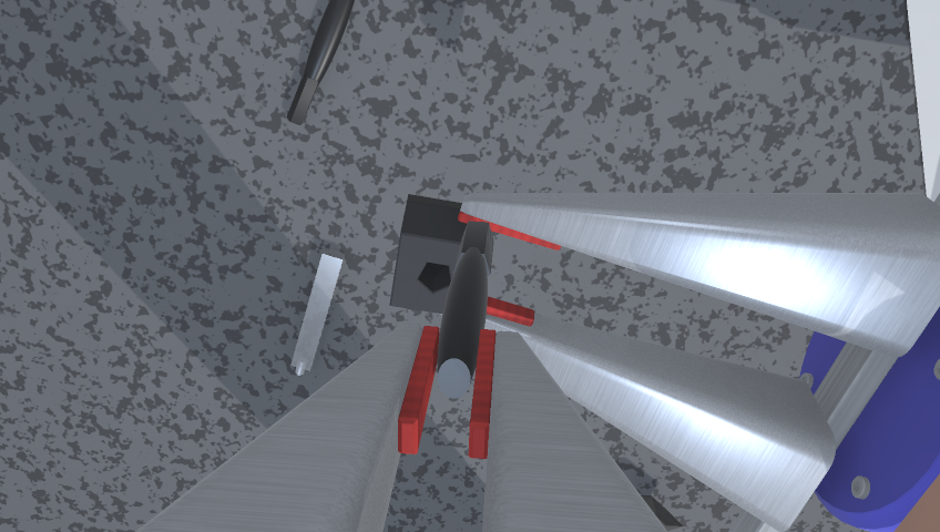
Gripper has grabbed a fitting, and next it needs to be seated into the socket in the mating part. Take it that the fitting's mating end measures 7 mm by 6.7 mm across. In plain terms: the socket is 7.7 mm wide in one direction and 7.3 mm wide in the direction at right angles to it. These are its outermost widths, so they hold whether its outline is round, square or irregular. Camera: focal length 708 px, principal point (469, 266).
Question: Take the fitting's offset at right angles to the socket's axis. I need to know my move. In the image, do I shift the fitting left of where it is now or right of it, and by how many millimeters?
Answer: Left of it, 9.0 mm

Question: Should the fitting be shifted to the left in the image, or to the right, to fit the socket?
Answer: It should be shifted to the left.

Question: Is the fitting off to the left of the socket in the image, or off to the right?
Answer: It's off to the right.

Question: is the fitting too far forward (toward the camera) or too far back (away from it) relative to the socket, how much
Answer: too far forward, 11.2 mm

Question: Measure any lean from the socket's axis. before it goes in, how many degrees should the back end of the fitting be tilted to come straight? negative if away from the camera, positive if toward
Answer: -6°

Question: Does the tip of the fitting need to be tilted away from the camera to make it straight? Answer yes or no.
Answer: no

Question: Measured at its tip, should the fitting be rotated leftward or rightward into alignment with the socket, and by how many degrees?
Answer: Leftward, 4°

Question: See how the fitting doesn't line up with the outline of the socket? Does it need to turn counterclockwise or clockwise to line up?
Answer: clockwise

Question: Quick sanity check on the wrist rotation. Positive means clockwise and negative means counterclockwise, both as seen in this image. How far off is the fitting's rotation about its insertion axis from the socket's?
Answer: -9°
